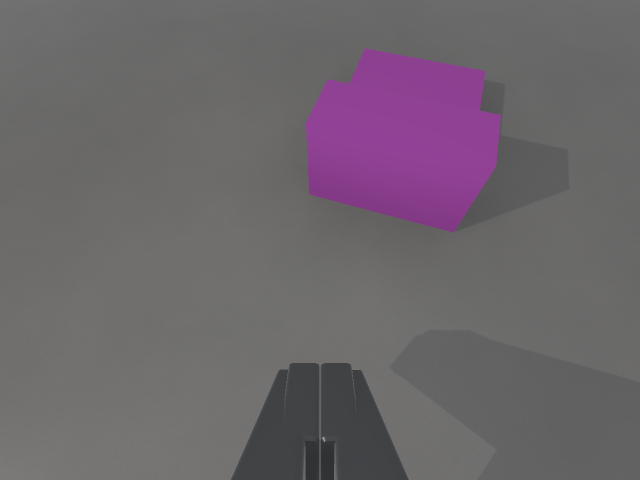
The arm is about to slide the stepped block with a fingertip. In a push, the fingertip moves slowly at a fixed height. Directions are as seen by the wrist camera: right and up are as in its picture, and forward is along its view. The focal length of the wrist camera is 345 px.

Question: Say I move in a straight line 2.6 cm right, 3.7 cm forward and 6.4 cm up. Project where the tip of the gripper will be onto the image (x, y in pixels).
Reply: (397, 147)

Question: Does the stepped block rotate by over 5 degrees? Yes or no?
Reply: No
